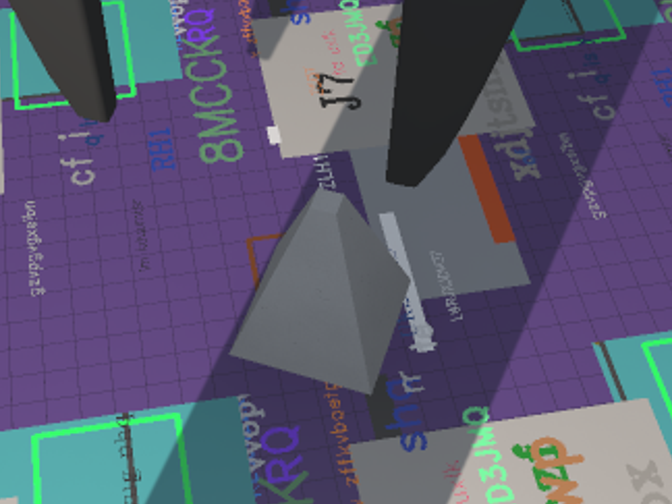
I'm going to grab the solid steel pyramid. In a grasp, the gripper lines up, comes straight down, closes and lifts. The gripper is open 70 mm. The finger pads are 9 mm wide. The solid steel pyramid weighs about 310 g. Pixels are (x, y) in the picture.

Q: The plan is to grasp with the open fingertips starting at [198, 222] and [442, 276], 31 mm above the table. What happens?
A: It's held firmly, and lifts cleanly.
